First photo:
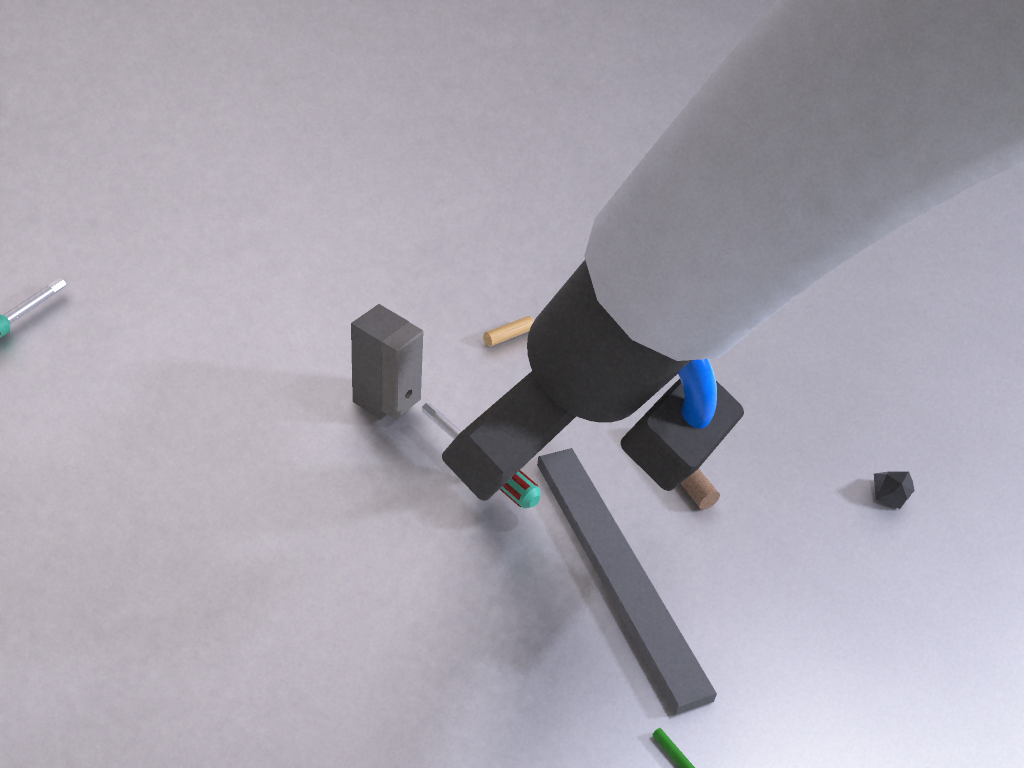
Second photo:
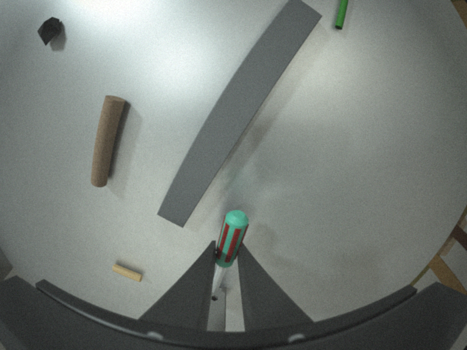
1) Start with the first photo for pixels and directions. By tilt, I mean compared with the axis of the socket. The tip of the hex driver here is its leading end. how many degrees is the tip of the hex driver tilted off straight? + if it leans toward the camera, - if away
-8°

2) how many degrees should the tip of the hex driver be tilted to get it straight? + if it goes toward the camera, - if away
+8°

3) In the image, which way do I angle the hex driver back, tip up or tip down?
Tip down
